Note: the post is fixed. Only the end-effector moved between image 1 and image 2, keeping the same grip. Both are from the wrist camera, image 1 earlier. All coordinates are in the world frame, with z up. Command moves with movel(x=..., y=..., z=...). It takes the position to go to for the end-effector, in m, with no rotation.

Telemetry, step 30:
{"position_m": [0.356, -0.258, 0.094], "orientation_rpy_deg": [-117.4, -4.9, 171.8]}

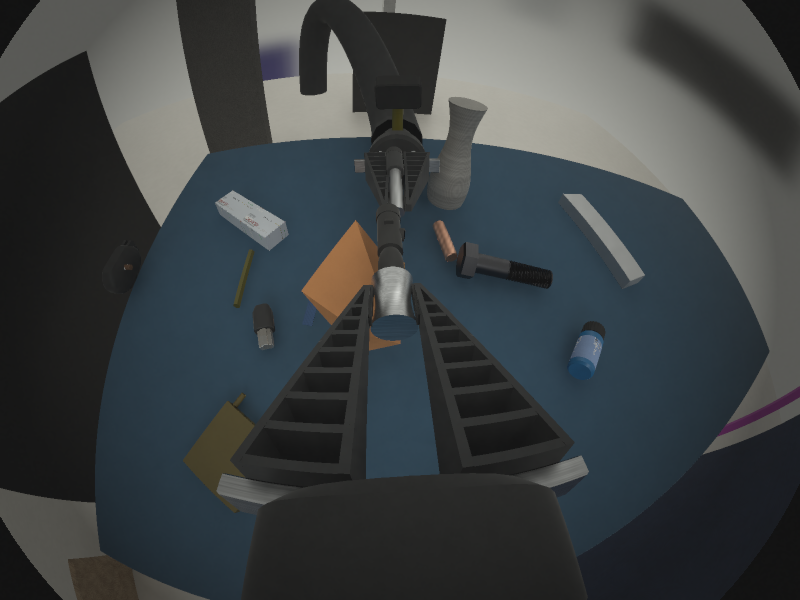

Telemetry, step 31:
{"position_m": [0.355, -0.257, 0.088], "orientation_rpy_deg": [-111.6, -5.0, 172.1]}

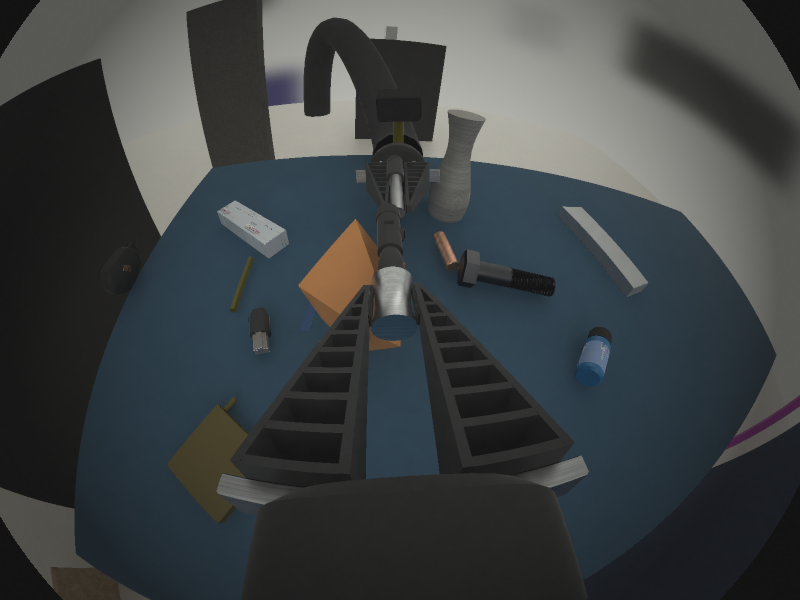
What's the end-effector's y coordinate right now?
-0.257 m

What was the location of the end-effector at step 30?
[0.356, -0.258, 0.094]
